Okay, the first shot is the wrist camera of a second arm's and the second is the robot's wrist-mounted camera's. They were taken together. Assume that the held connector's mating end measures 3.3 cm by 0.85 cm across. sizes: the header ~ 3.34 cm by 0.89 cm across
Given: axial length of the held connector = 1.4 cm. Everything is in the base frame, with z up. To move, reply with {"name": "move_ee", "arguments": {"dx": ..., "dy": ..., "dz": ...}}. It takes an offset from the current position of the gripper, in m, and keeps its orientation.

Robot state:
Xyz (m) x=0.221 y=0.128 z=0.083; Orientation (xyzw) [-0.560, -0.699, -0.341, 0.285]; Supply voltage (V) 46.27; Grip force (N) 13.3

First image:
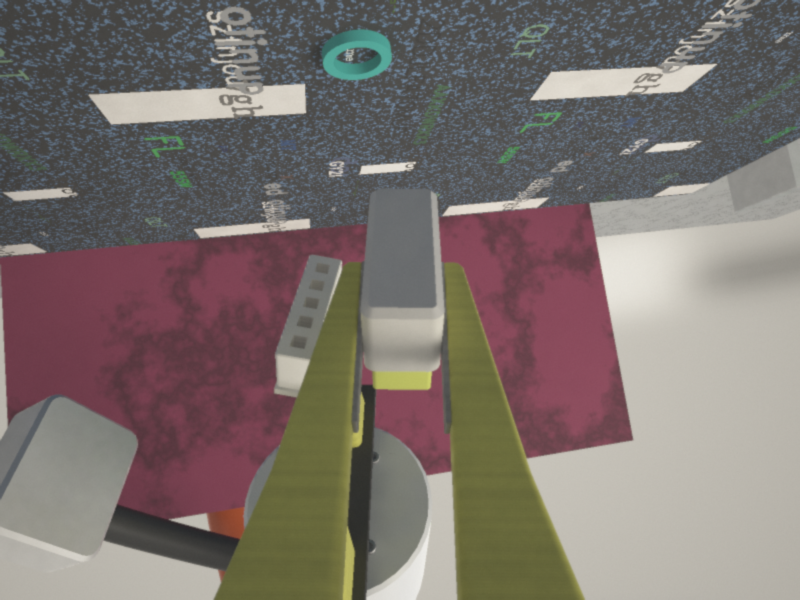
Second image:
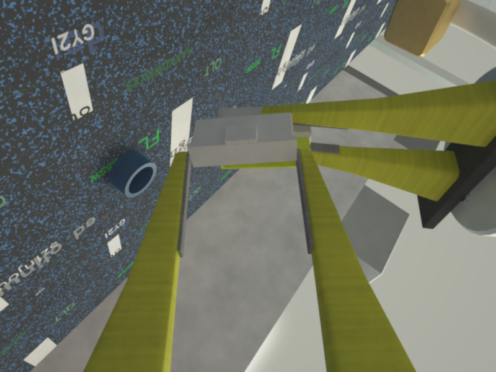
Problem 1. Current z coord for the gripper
0.083

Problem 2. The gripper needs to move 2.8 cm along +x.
{"name": "move_ee", "arguments": {"dx": 0.028, "dy": 0.000, "dz": 0.000}}
